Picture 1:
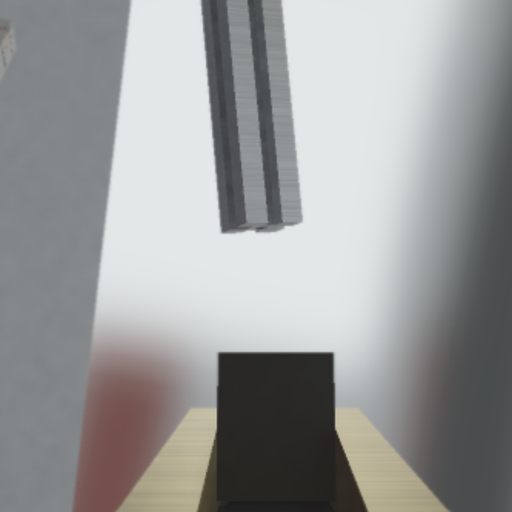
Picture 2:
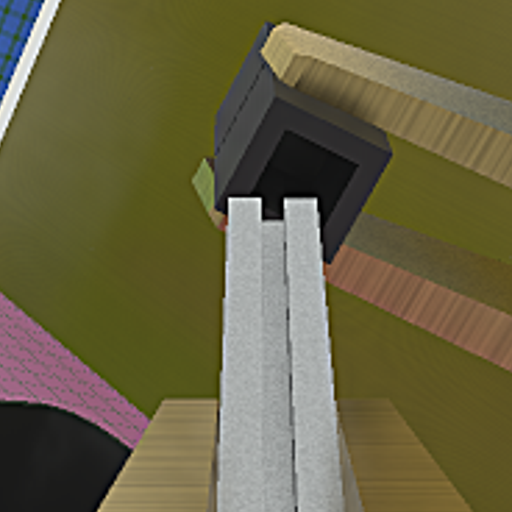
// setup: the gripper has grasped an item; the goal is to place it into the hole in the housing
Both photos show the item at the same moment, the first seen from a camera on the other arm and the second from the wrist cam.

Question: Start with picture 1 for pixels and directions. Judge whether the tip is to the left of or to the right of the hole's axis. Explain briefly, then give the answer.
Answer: Tip at (261, 228), hole at (275, 353)
Gap along the axis ≈ 20.3 mm
Pushed straight in, it lands at (261, 354)
Its miss has a component of 13.6 px left
Scale that way ≈ 6.38 px/mm
Offset = 13.6 / 6.38 = 2.1 mm
Answer: left
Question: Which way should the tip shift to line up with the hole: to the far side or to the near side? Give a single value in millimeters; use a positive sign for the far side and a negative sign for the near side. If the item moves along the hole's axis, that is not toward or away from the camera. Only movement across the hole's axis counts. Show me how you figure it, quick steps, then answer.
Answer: Picture 1: tip at (261, 228), hole at (275, 353)
Picture 2: tip at (271, 238), hole at (303, 182)
Let g be the gap along the axis, d the offset away from picture 1's camera, and s the offset to the right in picture 1
s ≈ -2.1 mm
In picture 1 it looks 20.3 mm out along the axis: 1.0 g - 0.02 d = 20.3
In picture 2 it looks -4.6 mm across the axis (right is positive): -0.8 d + 0.6 s = -4.6
Solving: g = 20.4 mm, d = 4.2 mm
Answer: -4.2
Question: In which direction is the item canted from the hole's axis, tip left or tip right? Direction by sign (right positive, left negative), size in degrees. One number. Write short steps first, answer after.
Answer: Tip at (261, 228)
30 mm back along its center line: (244, 48)
If it were straight, that would be at (261, 49)
The difference has a component of 16.4 px left
At about 6.04 px/mm, that's 16.4 / 6.04 = 2.7 mm
Its tail end leans asin(2.7 / 30) = 5° that way, so its tip points right
Answer: 5
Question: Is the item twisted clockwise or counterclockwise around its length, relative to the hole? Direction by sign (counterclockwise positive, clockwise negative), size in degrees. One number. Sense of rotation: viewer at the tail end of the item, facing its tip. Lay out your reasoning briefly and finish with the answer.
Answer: Across its tip, its midline runs from (233, 228) to (288, 227)
Matched to the hole, that would run from (230, 230) to (292, 225)
So it's rolled about 26° counterclockwise
Answer: 26
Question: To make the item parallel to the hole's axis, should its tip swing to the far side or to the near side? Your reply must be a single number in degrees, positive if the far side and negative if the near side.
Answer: -1
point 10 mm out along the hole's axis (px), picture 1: (274, 289)
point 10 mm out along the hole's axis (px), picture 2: (307, 208)
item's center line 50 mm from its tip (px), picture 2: (277, 495)
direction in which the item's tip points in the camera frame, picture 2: [0.00, -0.40, 0.92]
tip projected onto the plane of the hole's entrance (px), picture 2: (266, 181)
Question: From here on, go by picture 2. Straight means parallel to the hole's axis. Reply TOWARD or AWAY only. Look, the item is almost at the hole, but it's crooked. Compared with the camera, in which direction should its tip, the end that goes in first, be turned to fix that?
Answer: AWAY
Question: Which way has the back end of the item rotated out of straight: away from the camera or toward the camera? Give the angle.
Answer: Away from the camera, 5°
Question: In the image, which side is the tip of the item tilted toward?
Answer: Right
